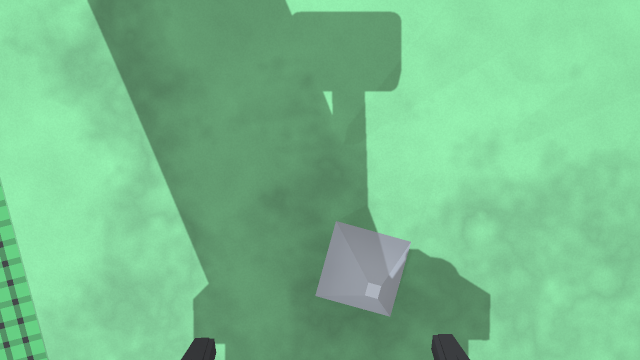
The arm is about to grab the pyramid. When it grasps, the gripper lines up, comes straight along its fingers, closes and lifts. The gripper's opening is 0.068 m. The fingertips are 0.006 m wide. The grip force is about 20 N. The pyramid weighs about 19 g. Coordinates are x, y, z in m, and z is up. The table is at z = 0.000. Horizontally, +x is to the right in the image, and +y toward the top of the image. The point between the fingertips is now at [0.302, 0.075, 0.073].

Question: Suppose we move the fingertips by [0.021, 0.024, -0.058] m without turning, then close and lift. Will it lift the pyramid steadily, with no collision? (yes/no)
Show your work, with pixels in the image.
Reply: Open fingertips: [294, 243] and [450, 240]
Their height above the table: 0.015 m
Way in: clear.
The fingers overlap it by 0.031 m from their tips.
They meet a corner or a slope.
That's too steep for friction to hold.
Answer: no

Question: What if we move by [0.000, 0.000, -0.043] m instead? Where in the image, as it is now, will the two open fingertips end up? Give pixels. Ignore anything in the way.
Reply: [239, 306] and [406, 304]

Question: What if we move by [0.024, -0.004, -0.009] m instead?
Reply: [294, 346] and [498, 343]

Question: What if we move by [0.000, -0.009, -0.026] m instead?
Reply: [230, 344] and [415, 341]

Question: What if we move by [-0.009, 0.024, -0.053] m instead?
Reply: [221, 244] and [381, 242]
